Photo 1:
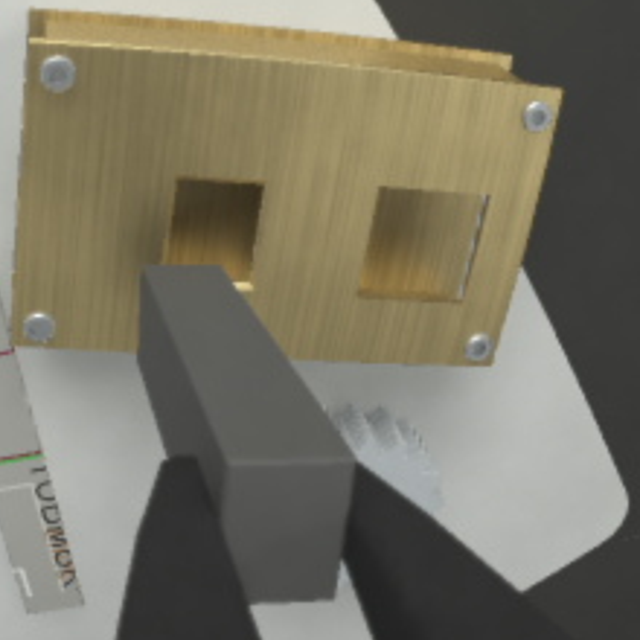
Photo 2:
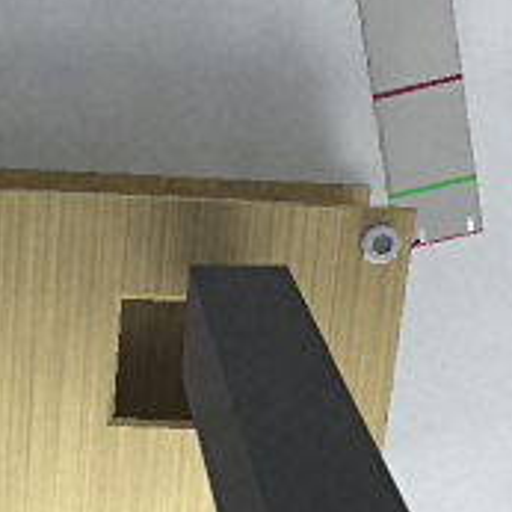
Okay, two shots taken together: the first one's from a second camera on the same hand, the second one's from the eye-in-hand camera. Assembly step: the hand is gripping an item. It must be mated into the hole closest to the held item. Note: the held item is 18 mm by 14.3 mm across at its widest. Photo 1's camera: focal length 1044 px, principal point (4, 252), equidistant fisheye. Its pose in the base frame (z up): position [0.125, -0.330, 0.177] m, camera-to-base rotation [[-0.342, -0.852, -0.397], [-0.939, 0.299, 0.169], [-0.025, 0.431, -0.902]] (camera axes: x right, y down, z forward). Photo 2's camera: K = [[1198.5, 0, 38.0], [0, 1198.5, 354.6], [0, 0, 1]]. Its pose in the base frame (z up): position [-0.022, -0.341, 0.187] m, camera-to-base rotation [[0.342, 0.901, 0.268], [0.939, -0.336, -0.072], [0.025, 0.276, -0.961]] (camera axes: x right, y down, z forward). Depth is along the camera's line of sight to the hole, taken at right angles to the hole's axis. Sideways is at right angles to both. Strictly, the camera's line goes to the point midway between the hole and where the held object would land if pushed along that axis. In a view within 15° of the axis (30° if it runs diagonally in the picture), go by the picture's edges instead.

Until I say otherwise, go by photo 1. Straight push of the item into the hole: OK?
Not yet. Swing the item's back end 5° to the left and 11° away from the viewer, pivoting on its tip. Twist it 3° clockwise, as seen from its back end. Move the item 10.8 mm to the right and 7.0 mm toward the viewer. Then slide it straight in.
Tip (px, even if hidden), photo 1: (178, 313)
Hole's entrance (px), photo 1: (214, 234)
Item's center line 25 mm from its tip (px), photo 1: (200, 359)
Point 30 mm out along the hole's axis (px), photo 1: (243, 311)
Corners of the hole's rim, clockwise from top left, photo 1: (177, 180), (265, 186), (249, 284), (164, 280)
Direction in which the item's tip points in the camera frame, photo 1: [0.02, -0.24, 0.97]
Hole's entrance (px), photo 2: (168, 363)
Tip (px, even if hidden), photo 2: (232, 319)
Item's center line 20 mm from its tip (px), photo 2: (255, 384)
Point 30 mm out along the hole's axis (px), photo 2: (197, 424)
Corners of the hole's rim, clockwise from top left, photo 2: (122, 299), (225, 304), (214, 424), (113, 420)
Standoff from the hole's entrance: 11.9 mm
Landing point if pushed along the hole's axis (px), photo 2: (219, 300)
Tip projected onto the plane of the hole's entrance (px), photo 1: (170, 282)
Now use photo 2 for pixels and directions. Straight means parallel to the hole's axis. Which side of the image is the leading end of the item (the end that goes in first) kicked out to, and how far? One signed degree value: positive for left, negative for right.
-6°
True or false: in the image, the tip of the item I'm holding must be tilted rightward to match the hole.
False
